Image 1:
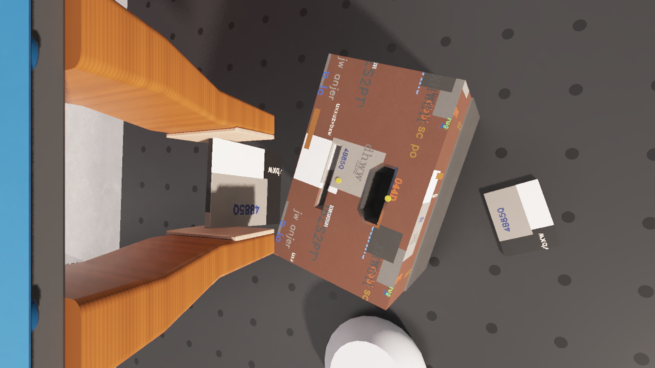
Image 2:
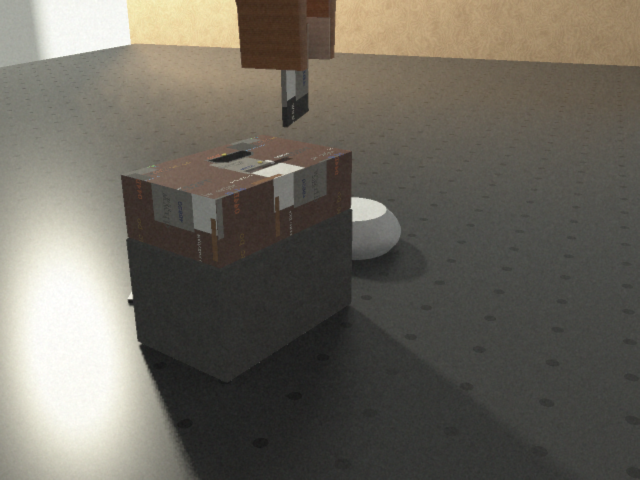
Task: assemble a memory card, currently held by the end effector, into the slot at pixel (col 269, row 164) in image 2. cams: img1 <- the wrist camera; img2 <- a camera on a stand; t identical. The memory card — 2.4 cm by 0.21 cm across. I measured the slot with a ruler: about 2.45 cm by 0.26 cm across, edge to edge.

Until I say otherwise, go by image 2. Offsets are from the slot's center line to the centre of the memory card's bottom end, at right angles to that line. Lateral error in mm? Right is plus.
11 mm
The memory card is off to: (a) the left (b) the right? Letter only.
b
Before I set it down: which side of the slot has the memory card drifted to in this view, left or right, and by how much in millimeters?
Right, 11 millimeters
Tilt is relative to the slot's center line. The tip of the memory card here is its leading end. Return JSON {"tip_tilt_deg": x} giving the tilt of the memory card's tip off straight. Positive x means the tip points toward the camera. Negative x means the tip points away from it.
{"tip_tilt_deg": -4}
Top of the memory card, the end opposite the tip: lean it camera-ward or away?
Away
